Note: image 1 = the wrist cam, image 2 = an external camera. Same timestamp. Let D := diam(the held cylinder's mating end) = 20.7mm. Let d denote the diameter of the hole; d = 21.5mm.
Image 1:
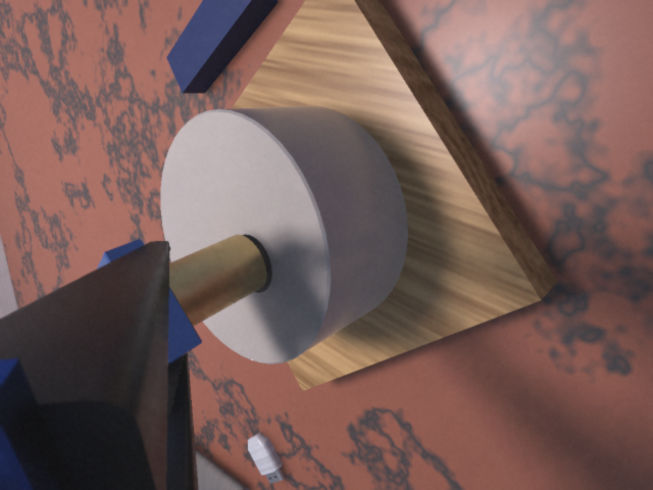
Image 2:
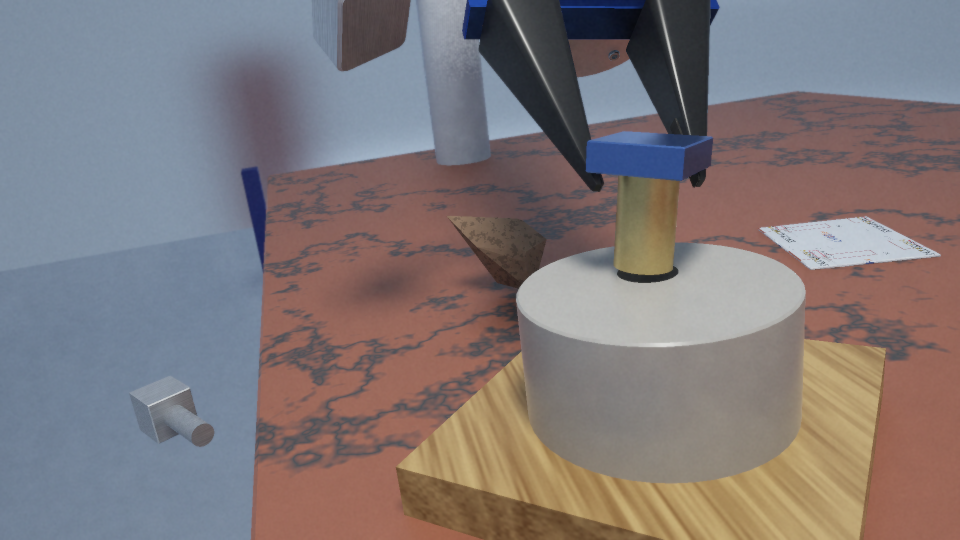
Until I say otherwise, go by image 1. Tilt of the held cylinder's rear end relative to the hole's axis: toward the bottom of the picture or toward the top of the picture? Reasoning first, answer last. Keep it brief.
Tip at [246, 262]
20 mm back along its center line: [197, 286]
If it were straight, that would be at [196, 280]
The difference has a component of 6.3 px toward the bottom of the picture
At about 3.17 px/mm, that's 6.3 / 3.17 = 2.0 mm
Its rear end leans asin(2.0 / 20) = 6° that way, so its tip points toward the top of the picture
Final answer: down

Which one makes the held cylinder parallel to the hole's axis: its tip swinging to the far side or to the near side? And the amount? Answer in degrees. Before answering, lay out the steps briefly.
Tip at [246, 262]
20 mm back along its center line: [197, 286]
If it were straight, that would be at [196, 280]
The difference has a component of 2.0 px to the far side
At about 1.62 px/mm, that's 2.0 / 1.62 = 1.2 mm
Its rear end leans asin(1.2 / 20) = 3° that way, so its tip points to the near side
Final answer: far side, 3°
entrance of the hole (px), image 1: [251, 263]
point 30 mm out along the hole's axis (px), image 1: [175, 291]
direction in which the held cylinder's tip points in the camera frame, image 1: [0.65, -0.36, 0.67]
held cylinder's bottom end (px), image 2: [642, 266]
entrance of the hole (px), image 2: [647, 272]
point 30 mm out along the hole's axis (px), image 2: [643, 190]
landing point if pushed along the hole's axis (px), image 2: [643, 272]
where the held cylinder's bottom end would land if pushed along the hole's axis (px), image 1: [251, 260]

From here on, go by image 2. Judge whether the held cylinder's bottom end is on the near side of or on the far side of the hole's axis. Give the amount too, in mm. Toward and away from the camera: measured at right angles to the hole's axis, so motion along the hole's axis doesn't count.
near side, 0.4 mm
